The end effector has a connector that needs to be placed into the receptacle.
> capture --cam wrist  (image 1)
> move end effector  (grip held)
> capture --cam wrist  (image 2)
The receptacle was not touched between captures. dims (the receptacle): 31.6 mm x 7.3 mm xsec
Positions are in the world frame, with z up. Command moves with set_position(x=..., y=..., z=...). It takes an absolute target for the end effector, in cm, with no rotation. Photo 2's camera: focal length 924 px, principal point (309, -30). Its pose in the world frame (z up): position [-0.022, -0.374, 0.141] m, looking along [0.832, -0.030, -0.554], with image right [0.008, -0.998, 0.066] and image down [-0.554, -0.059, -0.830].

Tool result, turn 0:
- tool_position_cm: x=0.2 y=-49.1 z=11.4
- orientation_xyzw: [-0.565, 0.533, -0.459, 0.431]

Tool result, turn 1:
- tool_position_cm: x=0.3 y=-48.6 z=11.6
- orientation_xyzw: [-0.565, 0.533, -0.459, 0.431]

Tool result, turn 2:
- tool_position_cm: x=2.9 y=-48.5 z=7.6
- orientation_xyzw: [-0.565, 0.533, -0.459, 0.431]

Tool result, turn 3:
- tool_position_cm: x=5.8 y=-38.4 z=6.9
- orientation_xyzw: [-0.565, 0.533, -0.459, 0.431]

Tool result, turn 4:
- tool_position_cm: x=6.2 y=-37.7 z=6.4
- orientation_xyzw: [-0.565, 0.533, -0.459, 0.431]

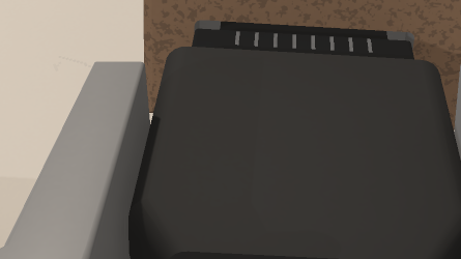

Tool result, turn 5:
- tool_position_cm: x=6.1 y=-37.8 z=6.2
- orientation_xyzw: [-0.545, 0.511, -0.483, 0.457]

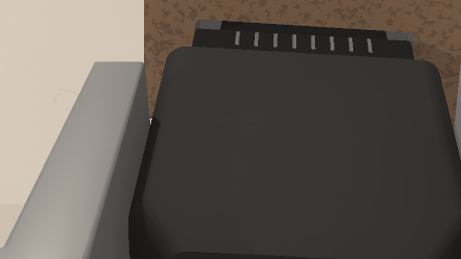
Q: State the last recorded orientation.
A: [-0.545, 0.511, -0.483, 0.457]
